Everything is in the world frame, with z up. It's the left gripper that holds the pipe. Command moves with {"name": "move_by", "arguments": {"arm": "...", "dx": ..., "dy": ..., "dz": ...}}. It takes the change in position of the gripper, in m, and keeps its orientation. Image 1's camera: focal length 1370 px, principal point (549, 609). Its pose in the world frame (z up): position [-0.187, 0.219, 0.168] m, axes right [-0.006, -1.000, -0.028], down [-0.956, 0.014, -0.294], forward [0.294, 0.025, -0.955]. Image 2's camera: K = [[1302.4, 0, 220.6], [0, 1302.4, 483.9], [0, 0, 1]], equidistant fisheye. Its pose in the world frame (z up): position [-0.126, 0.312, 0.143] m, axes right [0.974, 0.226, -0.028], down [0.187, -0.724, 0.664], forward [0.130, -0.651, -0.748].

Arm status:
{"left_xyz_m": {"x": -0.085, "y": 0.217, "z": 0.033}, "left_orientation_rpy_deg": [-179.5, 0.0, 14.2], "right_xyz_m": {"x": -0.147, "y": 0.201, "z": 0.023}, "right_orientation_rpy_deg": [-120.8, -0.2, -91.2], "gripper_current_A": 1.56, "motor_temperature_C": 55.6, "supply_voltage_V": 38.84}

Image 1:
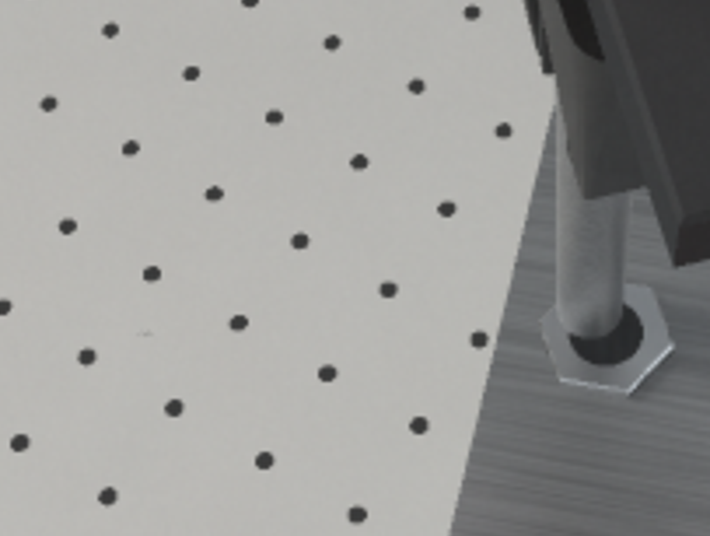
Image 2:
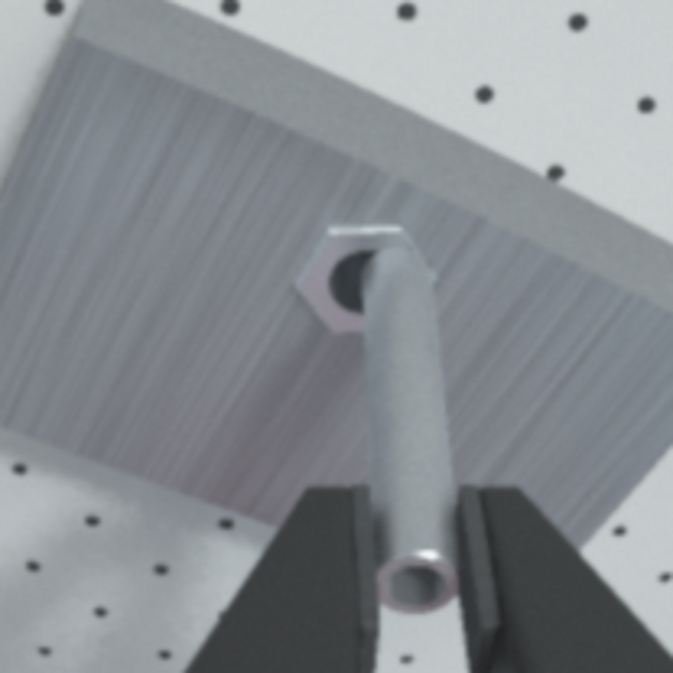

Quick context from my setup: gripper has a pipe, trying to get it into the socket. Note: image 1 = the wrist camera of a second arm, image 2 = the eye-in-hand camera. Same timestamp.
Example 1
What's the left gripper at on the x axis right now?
-0.085 m
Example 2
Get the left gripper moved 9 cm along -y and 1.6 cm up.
{"name": "move_by", "arguments": {"arm": "left", "dx": 0.000, "dy": -0.090, "dz": 0.016}}
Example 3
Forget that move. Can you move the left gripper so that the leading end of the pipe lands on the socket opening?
{"name": "move_by", "arguments": {"arm": "left", "dx": -0.004, "dy": -0.002, "dz": 0.000}}
